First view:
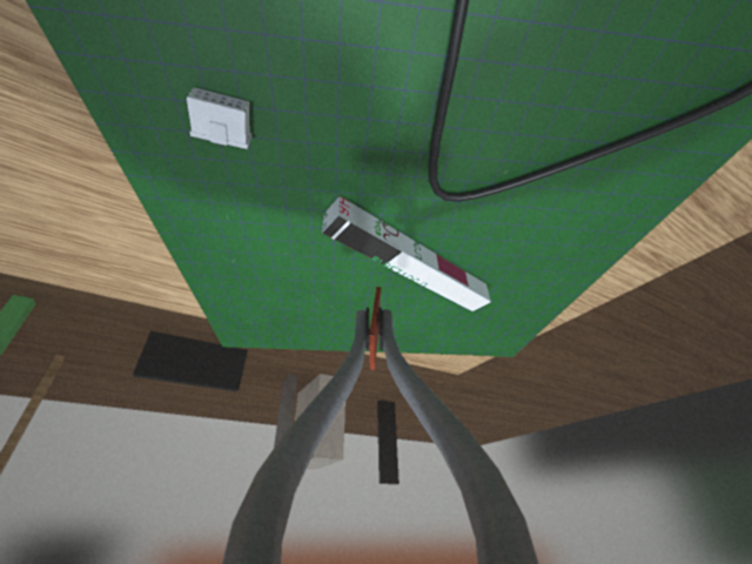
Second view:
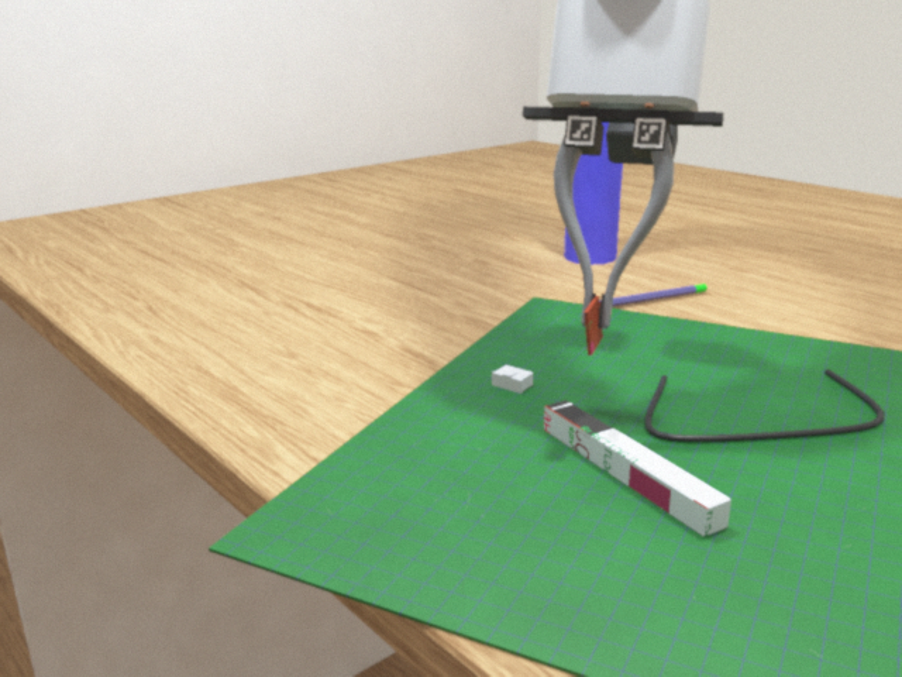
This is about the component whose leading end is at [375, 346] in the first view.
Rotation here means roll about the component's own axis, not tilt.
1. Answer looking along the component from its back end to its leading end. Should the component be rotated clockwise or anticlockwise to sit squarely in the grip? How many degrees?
anticlockwise, 8 degrees
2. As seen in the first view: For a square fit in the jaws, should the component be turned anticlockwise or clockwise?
anticlockwise
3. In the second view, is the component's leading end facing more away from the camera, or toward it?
toward
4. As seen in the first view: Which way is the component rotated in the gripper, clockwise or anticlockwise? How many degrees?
clockwise, 8 degrees
